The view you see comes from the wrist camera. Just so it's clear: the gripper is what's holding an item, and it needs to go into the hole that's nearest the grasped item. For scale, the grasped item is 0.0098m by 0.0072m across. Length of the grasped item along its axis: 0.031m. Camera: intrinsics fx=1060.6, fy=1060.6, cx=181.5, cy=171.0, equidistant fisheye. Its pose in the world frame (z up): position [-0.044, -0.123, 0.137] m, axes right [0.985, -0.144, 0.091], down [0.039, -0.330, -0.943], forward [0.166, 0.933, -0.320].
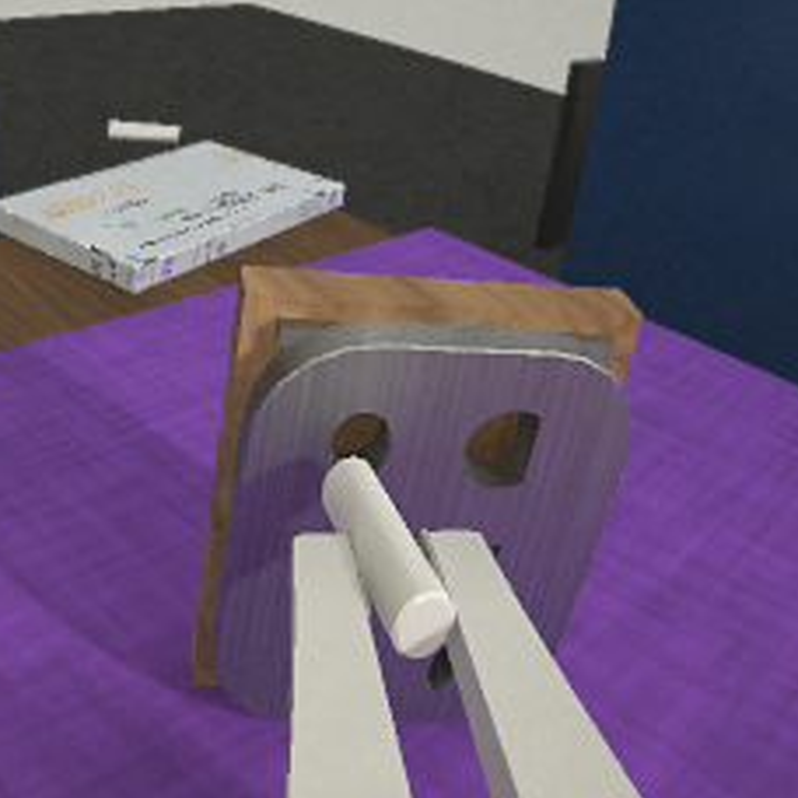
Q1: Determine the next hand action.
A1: Swing the item's back end 8 deg to the left, pivoting on its tip. Turn it 3 deg clockwise, as seen from its back end. Move the item 3 mm to the right and 2 mm nearer to the camera. Then slide it straight in.
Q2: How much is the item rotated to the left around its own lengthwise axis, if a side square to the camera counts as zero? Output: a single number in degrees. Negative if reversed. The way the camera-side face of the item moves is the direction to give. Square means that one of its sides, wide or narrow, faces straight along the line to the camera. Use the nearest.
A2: -29
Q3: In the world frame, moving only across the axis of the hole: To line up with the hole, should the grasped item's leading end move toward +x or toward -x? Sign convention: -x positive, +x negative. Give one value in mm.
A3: -2
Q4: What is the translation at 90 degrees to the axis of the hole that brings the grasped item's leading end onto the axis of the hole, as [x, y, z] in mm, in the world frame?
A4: [2.2, -0.3, 3.0]
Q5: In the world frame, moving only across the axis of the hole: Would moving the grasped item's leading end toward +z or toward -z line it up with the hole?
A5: +z
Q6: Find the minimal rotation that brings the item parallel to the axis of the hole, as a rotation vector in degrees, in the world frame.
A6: [4, -1, -7]
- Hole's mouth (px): (360, 446)
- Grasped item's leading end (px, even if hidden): (346, 486)
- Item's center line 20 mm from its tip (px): (394, 572)
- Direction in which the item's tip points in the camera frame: [-0.15, -0.26, 0.95]
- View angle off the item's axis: 37 deg
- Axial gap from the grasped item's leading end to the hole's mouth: 5 mm
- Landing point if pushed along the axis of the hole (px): (341, 464)
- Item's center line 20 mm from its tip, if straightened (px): (371, 582)
